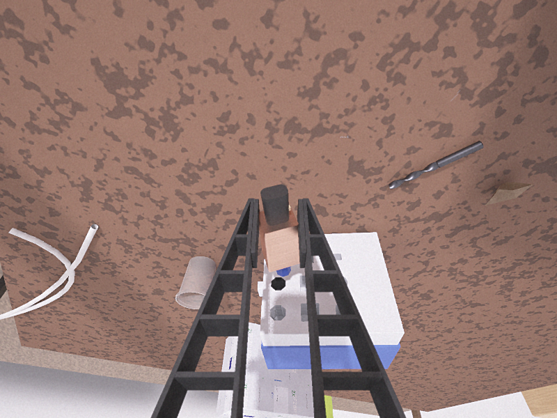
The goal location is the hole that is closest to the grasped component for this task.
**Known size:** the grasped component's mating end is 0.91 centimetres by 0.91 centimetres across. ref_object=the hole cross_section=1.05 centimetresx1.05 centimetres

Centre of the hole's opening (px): (278, 283)
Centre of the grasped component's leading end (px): (283, 270)
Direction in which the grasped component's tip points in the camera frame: [0.08, 0.70, 0.71]
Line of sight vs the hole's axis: 30 degrees
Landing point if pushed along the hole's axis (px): (285, 288)
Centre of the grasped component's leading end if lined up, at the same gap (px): (275, 265)

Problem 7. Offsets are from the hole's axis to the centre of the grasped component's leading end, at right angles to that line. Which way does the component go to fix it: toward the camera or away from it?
Away from the camera, 4.5 mm.

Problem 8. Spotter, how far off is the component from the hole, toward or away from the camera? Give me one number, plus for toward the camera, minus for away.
+4.5 mm
